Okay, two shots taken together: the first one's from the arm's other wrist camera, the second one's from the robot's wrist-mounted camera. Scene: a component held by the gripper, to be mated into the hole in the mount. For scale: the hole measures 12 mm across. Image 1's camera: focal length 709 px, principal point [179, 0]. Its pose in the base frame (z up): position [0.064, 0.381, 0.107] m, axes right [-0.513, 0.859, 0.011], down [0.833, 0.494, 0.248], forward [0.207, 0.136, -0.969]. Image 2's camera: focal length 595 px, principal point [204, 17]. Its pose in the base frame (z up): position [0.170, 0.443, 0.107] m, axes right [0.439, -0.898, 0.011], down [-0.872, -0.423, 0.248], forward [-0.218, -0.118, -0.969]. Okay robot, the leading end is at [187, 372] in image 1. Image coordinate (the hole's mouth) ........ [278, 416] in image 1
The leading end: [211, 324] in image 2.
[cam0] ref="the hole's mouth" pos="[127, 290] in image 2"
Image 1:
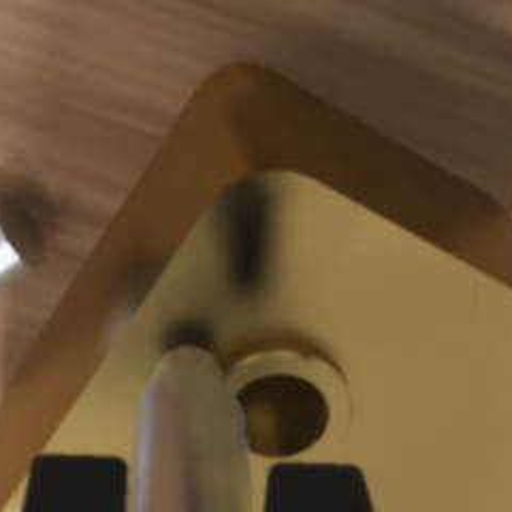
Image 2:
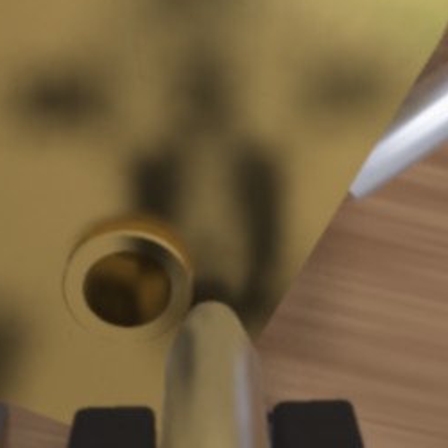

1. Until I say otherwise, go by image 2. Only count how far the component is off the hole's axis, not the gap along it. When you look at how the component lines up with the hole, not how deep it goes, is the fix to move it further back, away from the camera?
No
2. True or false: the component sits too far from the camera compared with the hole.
True
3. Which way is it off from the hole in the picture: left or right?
Right
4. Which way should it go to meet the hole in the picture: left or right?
Left
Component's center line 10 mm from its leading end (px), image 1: [189, 447]
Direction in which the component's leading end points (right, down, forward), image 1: [-0.01, -0.25, 0.97]
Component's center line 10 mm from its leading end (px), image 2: [213, 386]
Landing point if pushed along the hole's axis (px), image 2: [211, 323]
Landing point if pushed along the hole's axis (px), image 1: [187, 371]
